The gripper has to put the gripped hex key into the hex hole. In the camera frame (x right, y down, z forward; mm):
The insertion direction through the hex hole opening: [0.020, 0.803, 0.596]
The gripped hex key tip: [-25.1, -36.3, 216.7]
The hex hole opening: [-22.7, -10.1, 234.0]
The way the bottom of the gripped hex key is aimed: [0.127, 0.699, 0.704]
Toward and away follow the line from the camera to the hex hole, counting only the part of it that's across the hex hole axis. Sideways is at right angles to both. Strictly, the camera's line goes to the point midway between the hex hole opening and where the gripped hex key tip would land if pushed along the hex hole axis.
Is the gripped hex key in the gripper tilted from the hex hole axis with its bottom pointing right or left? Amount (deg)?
7 deg right
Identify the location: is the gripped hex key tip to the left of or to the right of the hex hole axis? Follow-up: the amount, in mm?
1.6 mm left
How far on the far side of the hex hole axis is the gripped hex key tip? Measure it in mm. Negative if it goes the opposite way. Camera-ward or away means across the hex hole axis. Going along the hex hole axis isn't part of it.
1.8
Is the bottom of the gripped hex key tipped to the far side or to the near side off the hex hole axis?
far side
